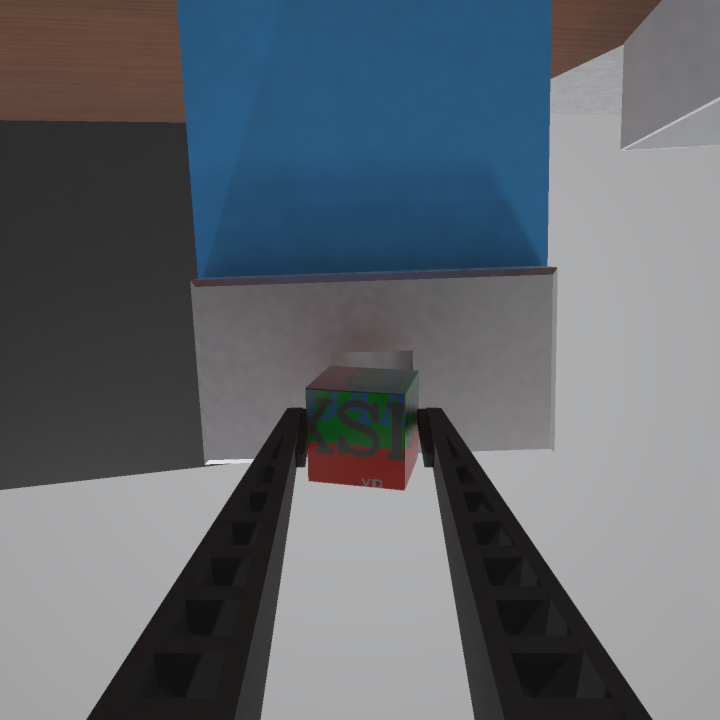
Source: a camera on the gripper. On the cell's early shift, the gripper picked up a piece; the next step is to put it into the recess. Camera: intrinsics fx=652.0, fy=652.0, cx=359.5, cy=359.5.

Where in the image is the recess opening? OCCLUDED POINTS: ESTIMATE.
(372, 392)

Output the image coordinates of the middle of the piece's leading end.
(374, 411)

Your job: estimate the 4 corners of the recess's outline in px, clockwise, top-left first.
(328, 353), (412, 350), (414, 431), (332, 434)

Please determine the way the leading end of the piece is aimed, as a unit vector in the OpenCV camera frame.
[0.24, -0.25, 0.94]

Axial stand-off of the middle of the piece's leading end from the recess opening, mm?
Unclear from nearly end-on: about 25 to 45 mm. A look from the side would help.

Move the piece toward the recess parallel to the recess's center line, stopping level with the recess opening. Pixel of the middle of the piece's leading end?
(371, 385)

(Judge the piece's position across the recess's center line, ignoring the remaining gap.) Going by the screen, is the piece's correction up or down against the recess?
The correction is down on the screen.

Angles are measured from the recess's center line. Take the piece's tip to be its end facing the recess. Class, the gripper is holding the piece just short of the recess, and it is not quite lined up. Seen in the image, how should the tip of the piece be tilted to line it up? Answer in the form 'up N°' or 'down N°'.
down 5°

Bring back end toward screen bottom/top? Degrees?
Toward screen top, 5°

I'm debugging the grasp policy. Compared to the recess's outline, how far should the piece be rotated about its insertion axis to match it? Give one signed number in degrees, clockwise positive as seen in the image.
-2°

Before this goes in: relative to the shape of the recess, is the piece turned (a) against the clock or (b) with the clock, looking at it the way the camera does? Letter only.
b

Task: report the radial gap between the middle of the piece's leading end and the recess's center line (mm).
2.4 mm
